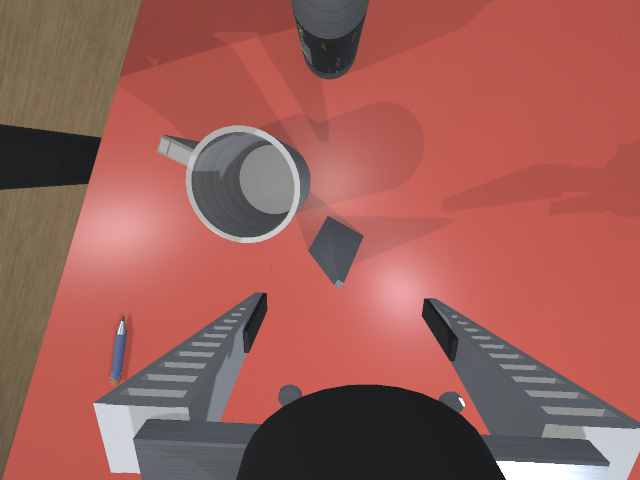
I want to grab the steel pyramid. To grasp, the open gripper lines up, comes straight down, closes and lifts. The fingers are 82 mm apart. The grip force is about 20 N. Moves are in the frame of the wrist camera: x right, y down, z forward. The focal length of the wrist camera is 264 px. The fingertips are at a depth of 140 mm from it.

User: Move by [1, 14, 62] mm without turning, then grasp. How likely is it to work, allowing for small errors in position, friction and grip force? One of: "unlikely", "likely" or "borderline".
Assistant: unlikely

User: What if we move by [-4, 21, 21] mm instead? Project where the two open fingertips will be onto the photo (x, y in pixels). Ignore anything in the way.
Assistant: [267, 327] and [402, 332]

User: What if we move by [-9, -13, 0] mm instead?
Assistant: [250, 276] and [405, 281]
